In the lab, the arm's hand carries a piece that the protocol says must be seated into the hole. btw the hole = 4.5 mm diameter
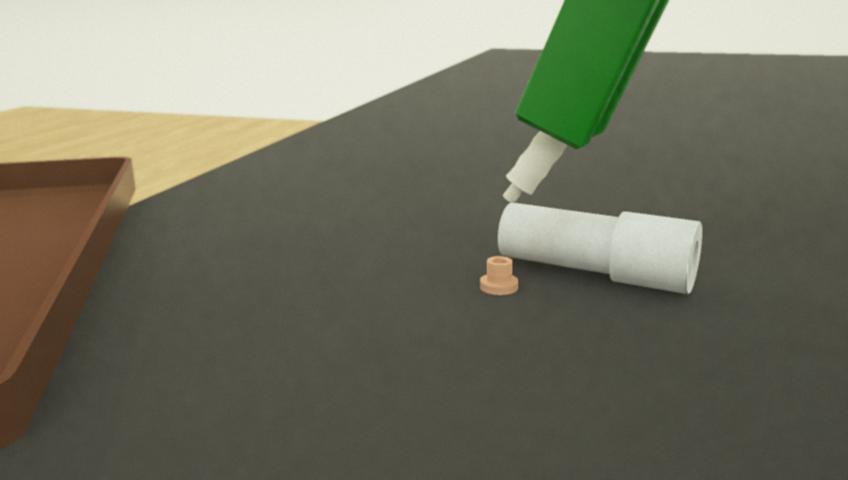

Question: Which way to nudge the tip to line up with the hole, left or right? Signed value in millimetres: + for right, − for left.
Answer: -2.0
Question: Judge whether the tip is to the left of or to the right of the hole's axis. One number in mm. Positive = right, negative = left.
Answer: 2.0
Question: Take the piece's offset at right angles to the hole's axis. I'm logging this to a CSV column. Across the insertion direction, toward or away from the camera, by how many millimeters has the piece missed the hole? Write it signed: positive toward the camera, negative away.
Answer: 2.0
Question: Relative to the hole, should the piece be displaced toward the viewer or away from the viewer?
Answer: Away from the viewer
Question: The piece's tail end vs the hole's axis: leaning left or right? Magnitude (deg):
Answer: 34.2° right
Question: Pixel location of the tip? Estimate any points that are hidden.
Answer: [508, 199]
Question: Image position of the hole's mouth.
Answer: [499, 260]
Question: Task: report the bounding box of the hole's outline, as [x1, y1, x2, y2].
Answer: [492, 258, 507, 263]
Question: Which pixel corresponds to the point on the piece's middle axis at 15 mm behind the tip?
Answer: [539, 157]
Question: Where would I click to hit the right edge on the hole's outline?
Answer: [507, 260]
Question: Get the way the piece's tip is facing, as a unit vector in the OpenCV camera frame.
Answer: [-0.56, 0.78, 0.28]
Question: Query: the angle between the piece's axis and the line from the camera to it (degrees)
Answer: 79.9
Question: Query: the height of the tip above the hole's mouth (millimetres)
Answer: 19.7
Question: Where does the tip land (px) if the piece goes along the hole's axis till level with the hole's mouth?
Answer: [506, 263]
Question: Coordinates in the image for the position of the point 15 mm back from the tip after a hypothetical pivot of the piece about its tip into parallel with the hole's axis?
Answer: [509, 148]
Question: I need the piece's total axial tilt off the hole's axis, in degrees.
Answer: 34.4
